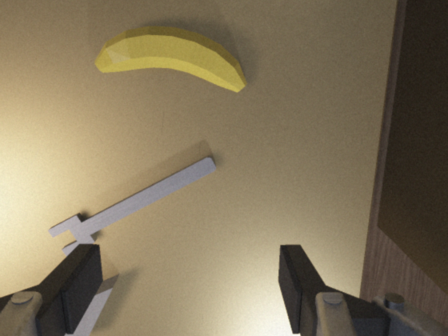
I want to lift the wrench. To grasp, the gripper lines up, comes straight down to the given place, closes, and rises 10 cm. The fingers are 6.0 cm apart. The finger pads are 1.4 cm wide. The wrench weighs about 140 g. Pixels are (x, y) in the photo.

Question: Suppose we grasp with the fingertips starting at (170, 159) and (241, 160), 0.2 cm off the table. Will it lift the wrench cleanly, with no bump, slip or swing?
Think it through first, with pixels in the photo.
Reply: Way in: clear.
The fingers overlap it by 0.6 cm from their tips.
They only catch its edge, so the first finger pushes it aside.
Answer: No
